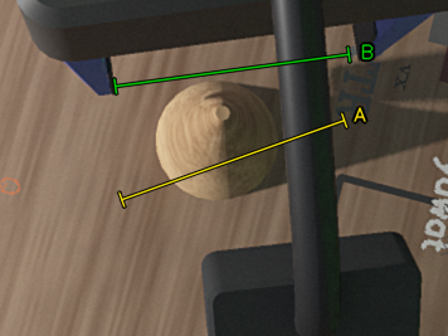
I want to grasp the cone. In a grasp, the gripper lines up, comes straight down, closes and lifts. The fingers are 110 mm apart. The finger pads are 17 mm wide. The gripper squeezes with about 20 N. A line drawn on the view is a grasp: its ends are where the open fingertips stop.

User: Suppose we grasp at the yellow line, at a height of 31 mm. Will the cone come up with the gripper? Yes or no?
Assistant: No
